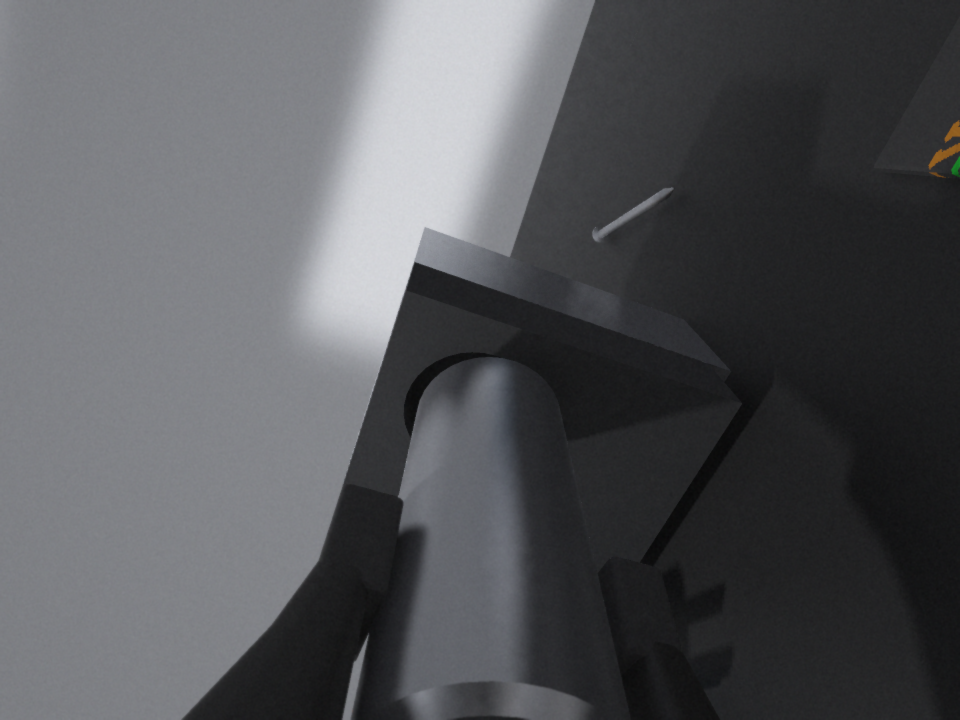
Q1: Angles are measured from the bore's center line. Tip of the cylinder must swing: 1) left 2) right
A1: 1
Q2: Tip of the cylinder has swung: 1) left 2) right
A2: 2
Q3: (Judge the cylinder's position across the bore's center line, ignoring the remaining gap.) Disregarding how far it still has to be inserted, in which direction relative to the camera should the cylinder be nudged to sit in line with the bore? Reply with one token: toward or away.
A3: away
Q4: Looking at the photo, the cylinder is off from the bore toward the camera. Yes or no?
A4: Yes
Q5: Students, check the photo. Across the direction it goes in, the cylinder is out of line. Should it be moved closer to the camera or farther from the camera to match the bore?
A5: Farther
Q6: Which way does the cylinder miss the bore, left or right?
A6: right
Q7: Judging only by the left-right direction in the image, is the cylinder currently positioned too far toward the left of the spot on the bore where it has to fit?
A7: No
